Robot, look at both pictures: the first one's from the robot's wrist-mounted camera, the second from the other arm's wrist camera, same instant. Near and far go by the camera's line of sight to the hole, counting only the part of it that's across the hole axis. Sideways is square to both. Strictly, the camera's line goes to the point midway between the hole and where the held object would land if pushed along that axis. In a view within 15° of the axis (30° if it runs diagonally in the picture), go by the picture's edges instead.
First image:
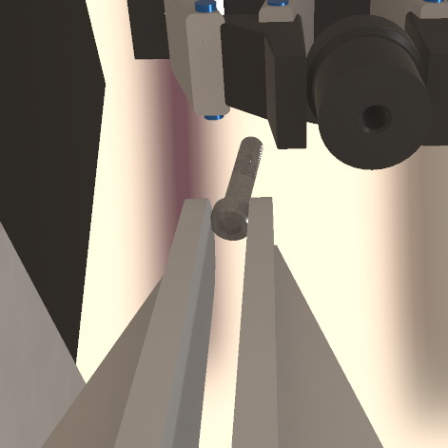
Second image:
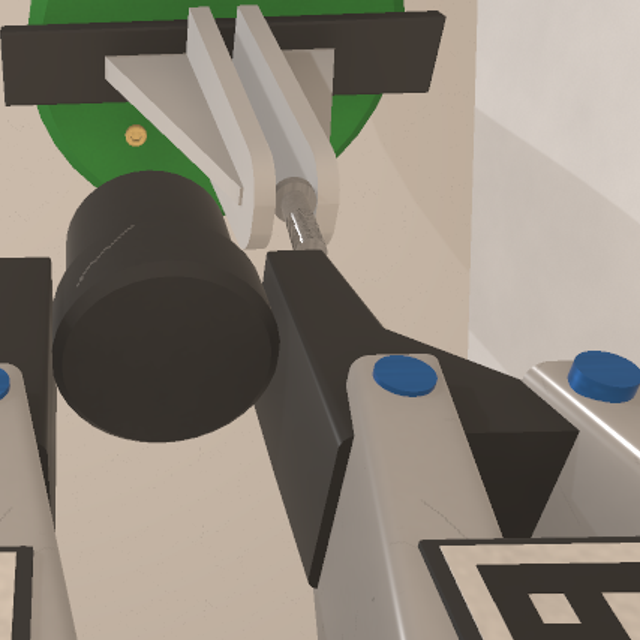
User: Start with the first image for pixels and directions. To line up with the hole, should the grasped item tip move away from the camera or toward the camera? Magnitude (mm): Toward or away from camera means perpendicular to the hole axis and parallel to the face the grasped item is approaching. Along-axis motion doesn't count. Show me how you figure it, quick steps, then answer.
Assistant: The first image: leading end at [251, 145], hole at [375, 119]
The second image: leading end at [311, 253], hole at [145, 245]
Let g be the gap along the axis, d the offset away from the first image's camera, and s the offset to the right in the first image
s ≈ -21.1 mm
In the first image it looks -1.9 mm out along the axis: 0.41 g + 0.89 d + 0.19 s = -1.9
In the second image it looks -4.7 mm out along the axis: 0.49 g - 0.84 d + 0.24 s = -4.7
Solving: g = 2.7 mm, d = 1.1 mm
Answer: 1.1 mm toward

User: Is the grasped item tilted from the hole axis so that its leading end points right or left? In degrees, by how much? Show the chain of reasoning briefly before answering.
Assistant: Leading end at [251, 145]
20 mm back along its center line: [232, 218]
If it were straight, that would be at [248, 205]
The difference has a component of 18.7 px left
At about 6.79 px/mm, that's 18.7 / 6.79 = 2.8 mm
Its rear end leans asin(2.8 / 20) = 8° that way, so its leading end points right
Answer: 8 degrees right

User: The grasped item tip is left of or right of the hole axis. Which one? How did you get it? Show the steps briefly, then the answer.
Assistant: Leading end at [251, 145], hole at [375, 119]
Gap along the axis ≈ 2.6 mm
Pushed straight in, it lands at [252, 139]
Its miss has a component of 124.4 px left
Scale that way ≈ 5.88 px/mm
Offset = 124.4 / 5.88 = 21.2 mm
Answer: Left

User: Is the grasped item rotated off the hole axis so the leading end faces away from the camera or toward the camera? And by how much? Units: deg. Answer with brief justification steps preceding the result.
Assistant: Leading end at [251, 145]
20 mm back along its center line: [232, 218]
If it were straight, that would be at [248, 205]
The difference has a component of 12.5 px away from the camera
At about 5.93 px/mm, that's 12.5 / 5.93 = 2.1 mm
Its rear end leans asin(2.1 / 20) = 6° that way, so its leading end points toward the camera
Answer: 6 degrees toward
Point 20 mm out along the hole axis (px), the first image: [391, 173]
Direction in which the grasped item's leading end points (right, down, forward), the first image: [0.11, -0.63, 0.76]
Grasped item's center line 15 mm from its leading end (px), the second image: [297, 212]
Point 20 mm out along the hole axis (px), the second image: [134, 175]
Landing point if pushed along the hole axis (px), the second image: [316, 264]
